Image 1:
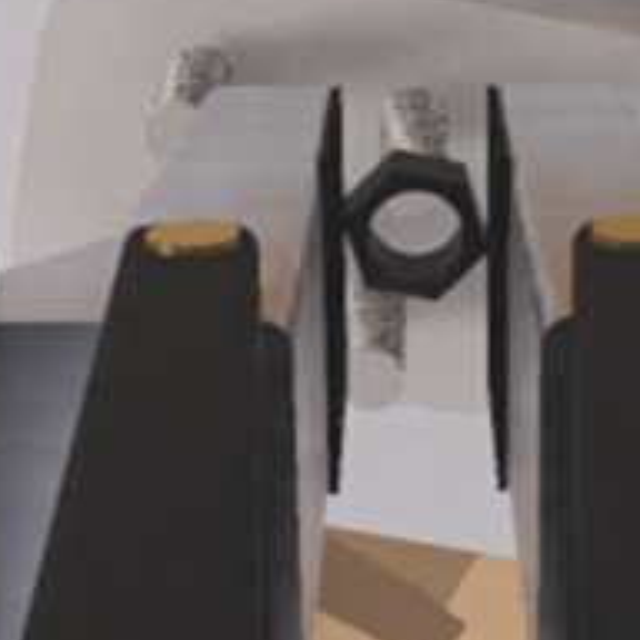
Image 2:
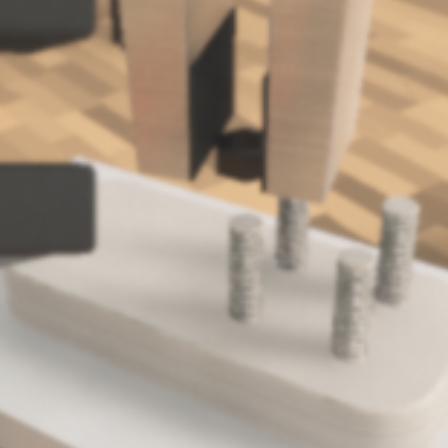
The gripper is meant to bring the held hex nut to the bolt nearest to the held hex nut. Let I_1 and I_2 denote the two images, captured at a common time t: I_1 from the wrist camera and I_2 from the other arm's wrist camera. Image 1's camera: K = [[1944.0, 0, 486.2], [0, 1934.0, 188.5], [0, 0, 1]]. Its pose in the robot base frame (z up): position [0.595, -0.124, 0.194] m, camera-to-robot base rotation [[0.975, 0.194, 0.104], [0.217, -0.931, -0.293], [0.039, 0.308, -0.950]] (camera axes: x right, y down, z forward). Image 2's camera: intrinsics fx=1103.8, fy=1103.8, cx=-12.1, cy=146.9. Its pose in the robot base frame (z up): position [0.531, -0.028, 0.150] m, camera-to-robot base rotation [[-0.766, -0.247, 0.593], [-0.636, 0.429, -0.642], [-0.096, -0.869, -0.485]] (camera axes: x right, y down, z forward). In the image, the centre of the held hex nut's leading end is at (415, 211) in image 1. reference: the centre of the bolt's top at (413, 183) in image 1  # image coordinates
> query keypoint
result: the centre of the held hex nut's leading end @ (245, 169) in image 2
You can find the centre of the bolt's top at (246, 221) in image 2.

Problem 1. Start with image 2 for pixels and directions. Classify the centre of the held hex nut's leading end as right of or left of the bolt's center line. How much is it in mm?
Left, 0.4 mm
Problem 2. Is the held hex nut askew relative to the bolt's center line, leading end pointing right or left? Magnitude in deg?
Left, 0.6°
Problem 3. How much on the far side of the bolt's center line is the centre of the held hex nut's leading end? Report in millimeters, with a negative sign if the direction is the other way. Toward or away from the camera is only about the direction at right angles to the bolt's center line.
-1.3
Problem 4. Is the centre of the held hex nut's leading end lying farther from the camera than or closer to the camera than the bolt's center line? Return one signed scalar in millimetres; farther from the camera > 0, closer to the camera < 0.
-1.3
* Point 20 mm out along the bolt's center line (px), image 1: (414, 268)
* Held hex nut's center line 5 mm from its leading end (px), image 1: (415, 236)
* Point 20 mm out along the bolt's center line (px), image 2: (248, 118)
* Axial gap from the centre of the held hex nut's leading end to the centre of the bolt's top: 11.2 mm
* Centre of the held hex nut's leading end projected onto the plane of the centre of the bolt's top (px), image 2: (243, 225)
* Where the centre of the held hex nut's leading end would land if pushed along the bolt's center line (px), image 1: (414, 167)
